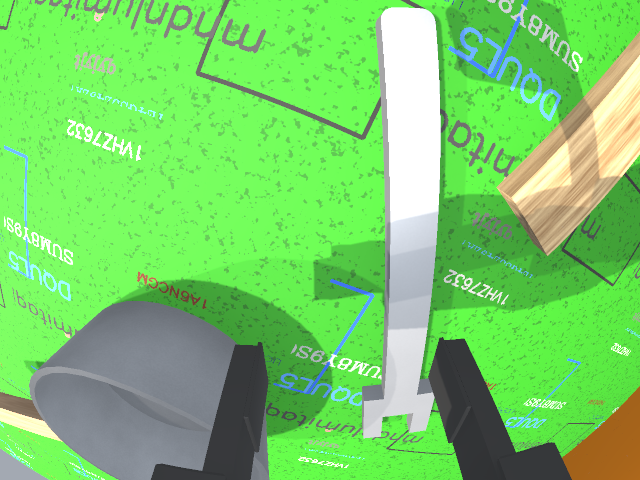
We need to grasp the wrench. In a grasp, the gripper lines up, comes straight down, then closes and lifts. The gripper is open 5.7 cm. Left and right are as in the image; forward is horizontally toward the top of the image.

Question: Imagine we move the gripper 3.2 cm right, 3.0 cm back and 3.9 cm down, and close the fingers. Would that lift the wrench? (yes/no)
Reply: yes

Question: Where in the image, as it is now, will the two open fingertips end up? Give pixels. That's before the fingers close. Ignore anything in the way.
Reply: (348, 347) and (459, 340)

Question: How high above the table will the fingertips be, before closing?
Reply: 0.5 cm

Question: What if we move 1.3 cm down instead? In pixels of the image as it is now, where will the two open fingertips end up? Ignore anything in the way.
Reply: (270, 337) and (424, 333)

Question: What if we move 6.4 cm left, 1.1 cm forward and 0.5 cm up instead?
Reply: (89, 333) and (237, 348)

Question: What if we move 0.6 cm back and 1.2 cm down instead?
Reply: (270, 350) and (421, 346)

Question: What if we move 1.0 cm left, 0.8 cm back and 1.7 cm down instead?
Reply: (248, 344) and (393, 343)

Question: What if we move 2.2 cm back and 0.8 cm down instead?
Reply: (273, 385) and (416, 381)

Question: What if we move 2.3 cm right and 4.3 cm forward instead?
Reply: (340, 247) and (528, 244)

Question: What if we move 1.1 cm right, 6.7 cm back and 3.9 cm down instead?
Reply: (306, 393) and (408, 389)
